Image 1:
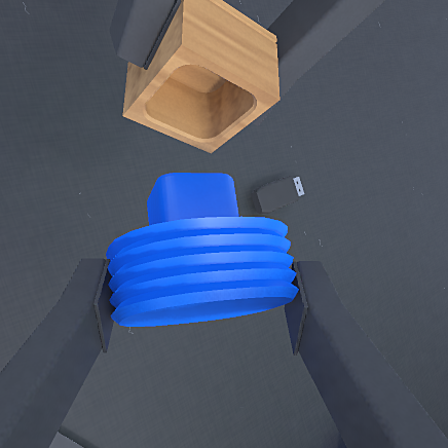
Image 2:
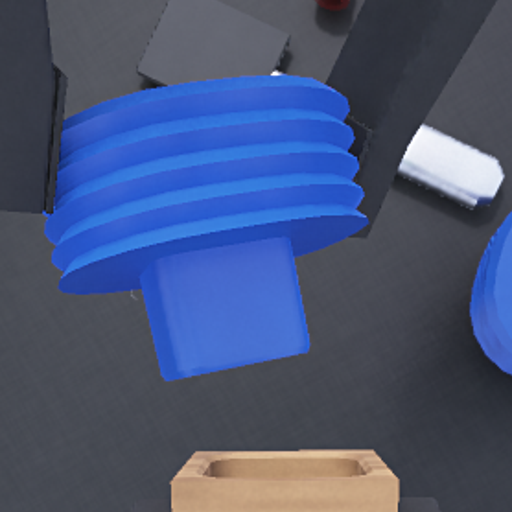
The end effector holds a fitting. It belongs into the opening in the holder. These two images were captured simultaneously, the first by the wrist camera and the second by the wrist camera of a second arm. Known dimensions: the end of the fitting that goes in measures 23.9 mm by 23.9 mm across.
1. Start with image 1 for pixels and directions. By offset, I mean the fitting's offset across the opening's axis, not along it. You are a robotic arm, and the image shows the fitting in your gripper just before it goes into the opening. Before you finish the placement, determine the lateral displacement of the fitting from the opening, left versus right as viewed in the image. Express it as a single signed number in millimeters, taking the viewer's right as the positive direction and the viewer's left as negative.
-2.3 mm
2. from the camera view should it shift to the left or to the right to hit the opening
to the right
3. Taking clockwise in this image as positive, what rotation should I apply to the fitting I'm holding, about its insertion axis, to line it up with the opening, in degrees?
+18°
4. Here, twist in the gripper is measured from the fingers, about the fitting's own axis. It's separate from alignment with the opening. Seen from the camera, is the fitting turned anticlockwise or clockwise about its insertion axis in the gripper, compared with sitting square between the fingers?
Clockwise
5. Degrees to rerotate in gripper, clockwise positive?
-17°
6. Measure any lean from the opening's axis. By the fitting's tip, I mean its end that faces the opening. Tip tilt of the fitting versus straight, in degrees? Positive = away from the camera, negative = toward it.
-7°
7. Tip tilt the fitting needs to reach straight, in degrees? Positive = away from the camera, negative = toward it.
+7°
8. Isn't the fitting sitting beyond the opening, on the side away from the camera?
Yes
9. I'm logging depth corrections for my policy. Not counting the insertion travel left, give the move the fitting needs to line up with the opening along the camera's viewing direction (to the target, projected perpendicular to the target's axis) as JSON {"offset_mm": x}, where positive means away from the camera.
{"offset_mm": -19.8}
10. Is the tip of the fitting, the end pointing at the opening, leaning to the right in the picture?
No
